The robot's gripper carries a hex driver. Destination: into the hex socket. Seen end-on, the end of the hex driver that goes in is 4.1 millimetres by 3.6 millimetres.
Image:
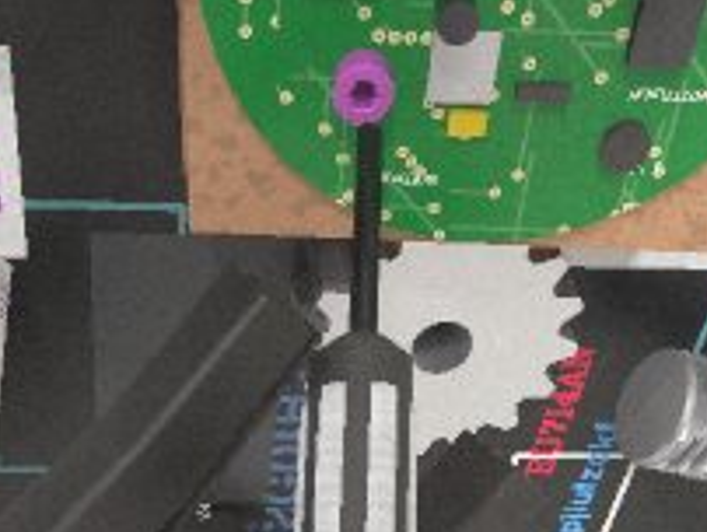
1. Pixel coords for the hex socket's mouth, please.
(363, 96)
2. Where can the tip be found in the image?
(370, 130)
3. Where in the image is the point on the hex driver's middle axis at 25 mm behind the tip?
(365, 269)
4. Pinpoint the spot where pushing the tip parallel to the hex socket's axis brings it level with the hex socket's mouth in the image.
(370, 124)
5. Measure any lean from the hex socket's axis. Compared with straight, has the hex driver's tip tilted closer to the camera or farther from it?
Closer to the camera.
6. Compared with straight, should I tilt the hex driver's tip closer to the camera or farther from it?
Farther from the camera.
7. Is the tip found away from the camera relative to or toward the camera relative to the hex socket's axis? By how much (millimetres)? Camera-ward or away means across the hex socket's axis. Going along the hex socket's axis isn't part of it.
4.3 mm away
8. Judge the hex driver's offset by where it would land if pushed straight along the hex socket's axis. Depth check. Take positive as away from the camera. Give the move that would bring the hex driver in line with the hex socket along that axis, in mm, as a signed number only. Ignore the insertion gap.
-4.3
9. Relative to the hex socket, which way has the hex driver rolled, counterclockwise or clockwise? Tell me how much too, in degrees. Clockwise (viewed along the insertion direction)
Hard to tell from this view: somewhere between 5 degrees clockwise and 25 degrees counterclockwise. I'd look again from closer, or from another side.
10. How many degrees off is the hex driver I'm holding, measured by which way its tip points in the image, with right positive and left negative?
3°
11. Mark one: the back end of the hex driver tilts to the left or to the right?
left
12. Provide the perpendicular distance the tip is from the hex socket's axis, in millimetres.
4.4
